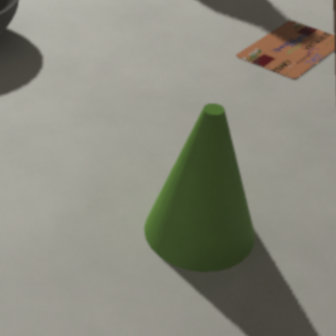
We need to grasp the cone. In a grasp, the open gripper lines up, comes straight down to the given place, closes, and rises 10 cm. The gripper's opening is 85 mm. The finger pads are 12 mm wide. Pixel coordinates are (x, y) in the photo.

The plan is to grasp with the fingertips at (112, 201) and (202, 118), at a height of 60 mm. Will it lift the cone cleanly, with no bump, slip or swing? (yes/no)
no
